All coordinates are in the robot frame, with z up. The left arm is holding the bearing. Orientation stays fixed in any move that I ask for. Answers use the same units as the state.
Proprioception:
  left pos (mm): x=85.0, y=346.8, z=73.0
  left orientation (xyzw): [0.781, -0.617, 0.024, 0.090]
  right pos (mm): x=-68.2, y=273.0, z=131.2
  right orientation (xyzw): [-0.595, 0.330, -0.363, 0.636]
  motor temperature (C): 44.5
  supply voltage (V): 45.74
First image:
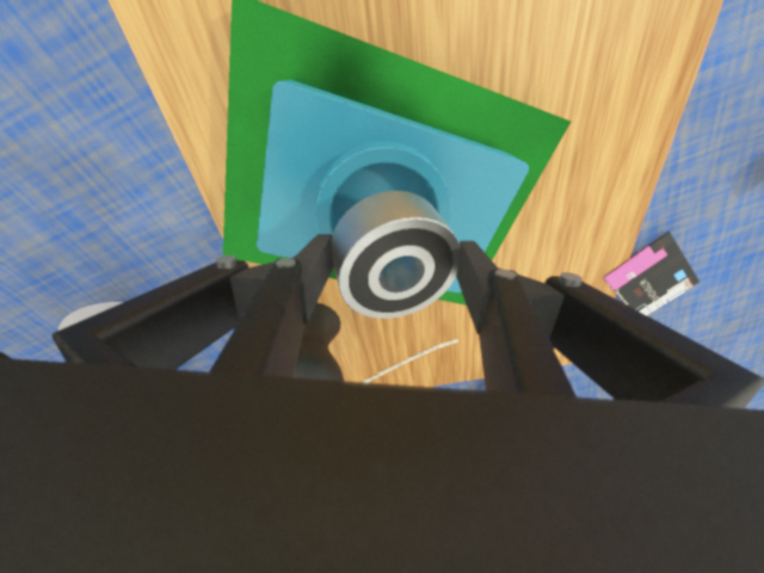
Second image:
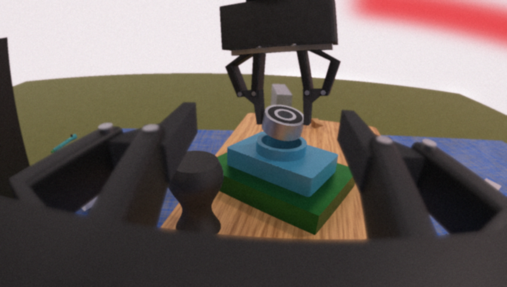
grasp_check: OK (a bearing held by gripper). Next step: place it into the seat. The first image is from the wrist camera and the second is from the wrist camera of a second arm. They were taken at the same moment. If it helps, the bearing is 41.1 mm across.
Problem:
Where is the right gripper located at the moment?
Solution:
x=-68.2, y=273.0, z=131.2
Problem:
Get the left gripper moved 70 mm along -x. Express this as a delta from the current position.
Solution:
x=-70.0, y=0.0, z=0.0
